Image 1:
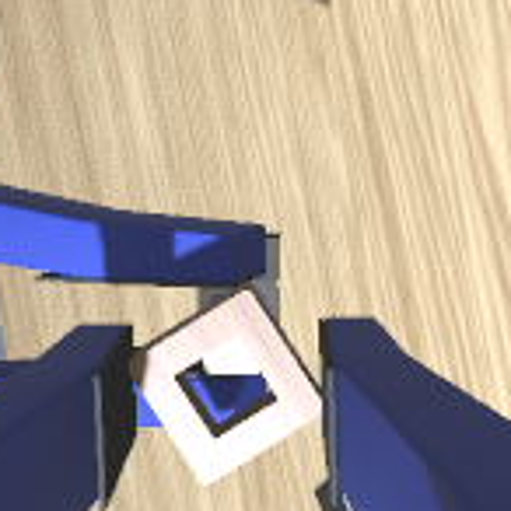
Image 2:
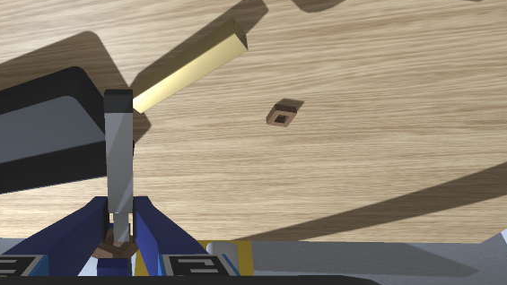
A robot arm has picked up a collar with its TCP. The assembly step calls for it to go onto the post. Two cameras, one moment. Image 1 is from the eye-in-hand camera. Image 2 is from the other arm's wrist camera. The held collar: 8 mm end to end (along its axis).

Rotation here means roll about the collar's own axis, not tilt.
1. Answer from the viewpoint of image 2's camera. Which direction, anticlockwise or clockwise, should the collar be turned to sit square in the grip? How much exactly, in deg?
Anticlockwise, 31°
